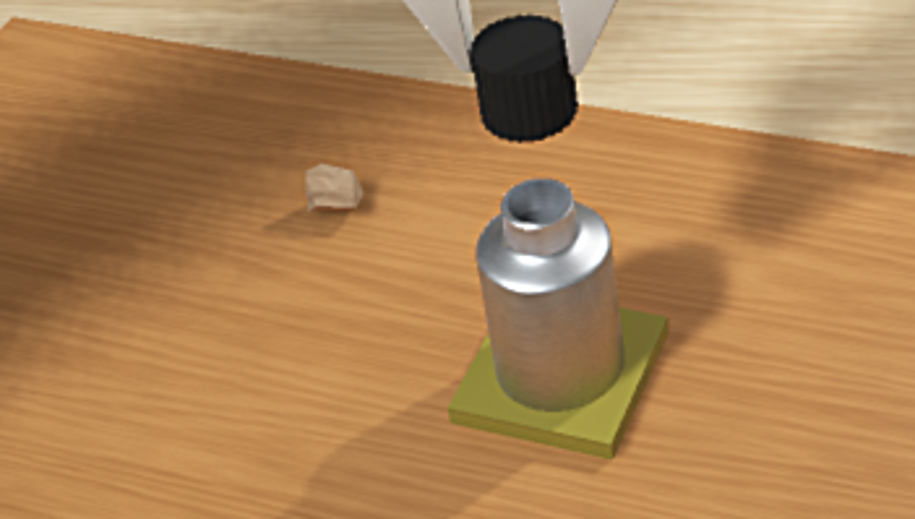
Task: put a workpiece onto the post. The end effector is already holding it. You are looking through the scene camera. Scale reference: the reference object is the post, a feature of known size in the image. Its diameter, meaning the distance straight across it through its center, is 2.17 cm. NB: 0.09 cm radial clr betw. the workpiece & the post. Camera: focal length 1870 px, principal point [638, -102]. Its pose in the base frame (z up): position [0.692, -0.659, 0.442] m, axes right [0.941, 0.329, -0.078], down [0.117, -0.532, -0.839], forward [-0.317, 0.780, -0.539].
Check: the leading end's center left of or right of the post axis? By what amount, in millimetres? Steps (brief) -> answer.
Leading end at [529, 110], post at [537, 201]
Gap along the axis ≈ 34.5 mm
Pushed straight on, it lands at [542, 202]
Its miss has a component of 5.1 px right
Scale that way ≈ 3.41 px/mm
Offset = 5.1 / 3.41 = 1.5 mm
Final answer: 1.5 mm right
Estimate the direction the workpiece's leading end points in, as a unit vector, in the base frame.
[0.00, 0.00, -1.00]
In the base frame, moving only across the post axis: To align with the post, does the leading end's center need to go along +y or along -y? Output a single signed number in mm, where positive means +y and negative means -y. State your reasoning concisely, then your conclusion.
Move right ≈ -1.5 mm, along [0.89, 0.46, 0.00]
Move farther from the camera ≈ 0.5 mm, along [-0.46, 0.89, 0.00]
y: -1.5 × 0.46 + 0.5 × 0.89 = -0.2 mm
Final answer: -0.2
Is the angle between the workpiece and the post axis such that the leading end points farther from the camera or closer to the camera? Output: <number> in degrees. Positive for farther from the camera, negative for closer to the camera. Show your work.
Leading end at [529, 110]
20 mm back along its center line: [521, 54]
If it were straight, that would be at [521, 54]
The difference has a component of 0.0 px farther from the camera
At about 2.17 px/mm, that's 0.0 / 2.17 = 0.0 mm
Its upper end leans asin(0.0 / 20) = 0° that way
Final answer: 0
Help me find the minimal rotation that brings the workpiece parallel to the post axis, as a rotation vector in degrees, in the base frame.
[0, 0, 0]
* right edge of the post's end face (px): [572, 196]
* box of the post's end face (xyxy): [502, 178, 572, 225]
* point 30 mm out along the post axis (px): [526, 122]
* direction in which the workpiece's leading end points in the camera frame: [0.08, 0.84, 0.54]
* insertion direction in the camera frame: [0.08, 0.84, 0.54]
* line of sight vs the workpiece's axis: 51°
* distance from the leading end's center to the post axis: 1.6 mm
